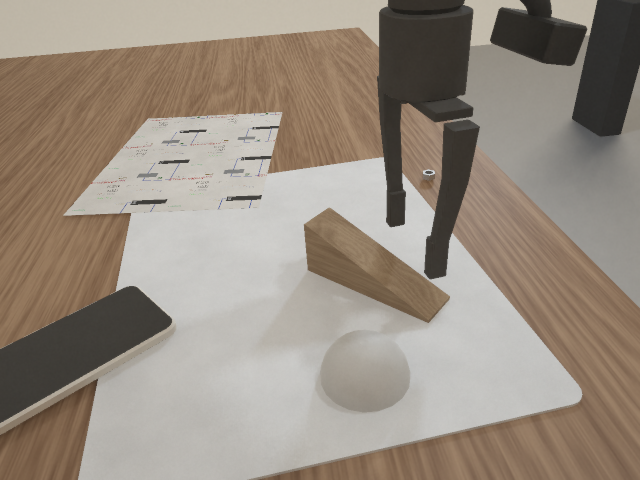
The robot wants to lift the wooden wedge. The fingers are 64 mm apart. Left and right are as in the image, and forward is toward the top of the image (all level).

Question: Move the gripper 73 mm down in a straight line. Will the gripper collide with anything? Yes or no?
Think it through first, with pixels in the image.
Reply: Path of the gripper's tip: (413, 246) to (410, 318)
Height above the table: 36 mm to -37 mm
After 30 mm, a finger hits the wooden wedge at (423, 304).
Answer: Yes
